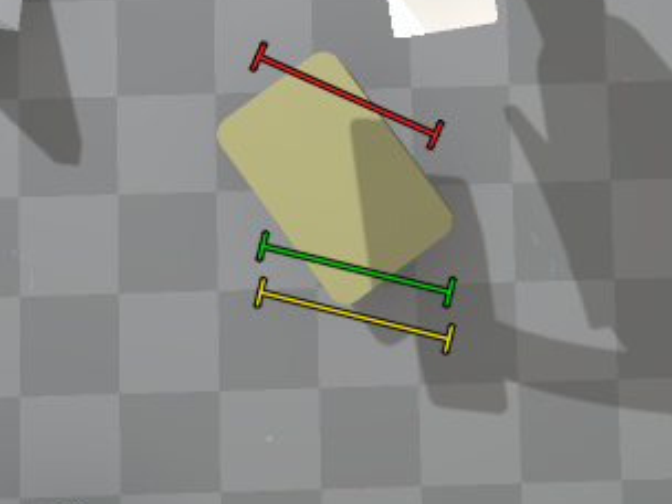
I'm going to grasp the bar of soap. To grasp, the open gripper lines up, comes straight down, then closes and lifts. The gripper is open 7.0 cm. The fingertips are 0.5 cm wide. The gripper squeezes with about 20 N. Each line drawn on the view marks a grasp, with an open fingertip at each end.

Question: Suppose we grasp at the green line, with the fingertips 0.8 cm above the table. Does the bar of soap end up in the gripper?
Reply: No
